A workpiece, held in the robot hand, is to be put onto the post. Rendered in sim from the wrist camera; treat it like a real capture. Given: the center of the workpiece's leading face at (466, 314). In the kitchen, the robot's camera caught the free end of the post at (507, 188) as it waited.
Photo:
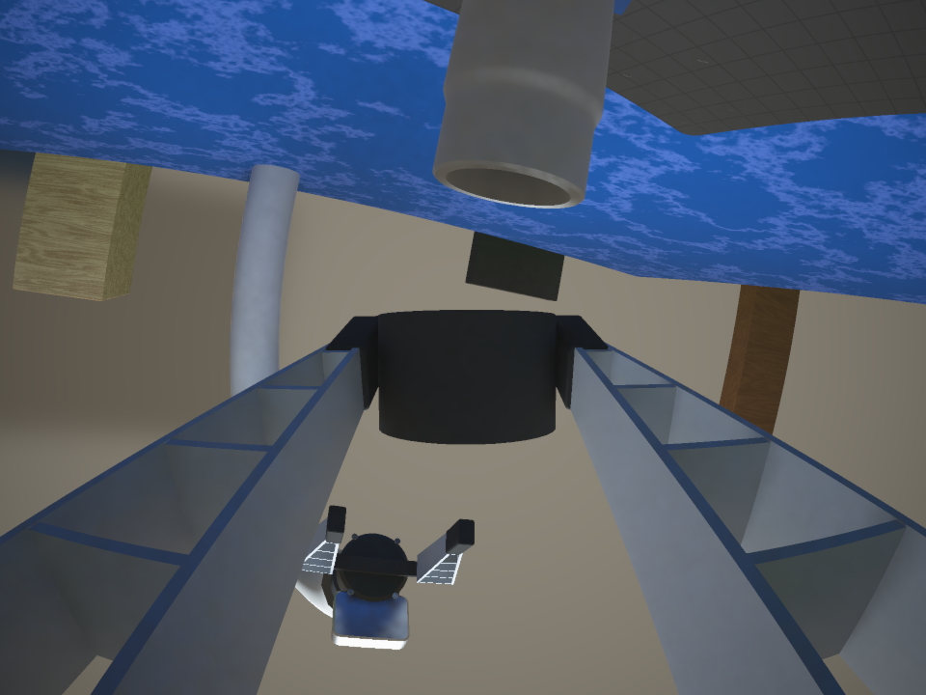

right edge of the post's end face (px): (579, 202)
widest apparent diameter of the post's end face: 148 px
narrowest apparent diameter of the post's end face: 36 px
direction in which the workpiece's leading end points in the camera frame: [0.00, -1.00, -0.02]
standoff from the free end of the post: 33 mm
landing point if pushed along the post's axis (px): (490, 184)
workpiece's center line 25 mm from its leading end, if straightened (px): (449, 414)
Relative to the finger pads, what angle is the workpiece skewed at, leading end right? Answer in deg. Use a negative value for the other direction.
0
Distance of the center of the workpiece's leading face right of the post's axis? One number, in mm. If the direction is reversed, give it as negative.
-4
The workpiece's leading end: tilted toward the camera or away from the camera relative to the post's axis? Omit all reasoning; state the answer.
away
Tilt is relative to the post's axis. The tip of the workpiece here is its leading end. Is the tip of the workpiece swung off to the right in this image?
No.
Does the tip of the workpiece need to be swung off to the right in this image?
Yes.
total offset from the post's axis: 5 mm
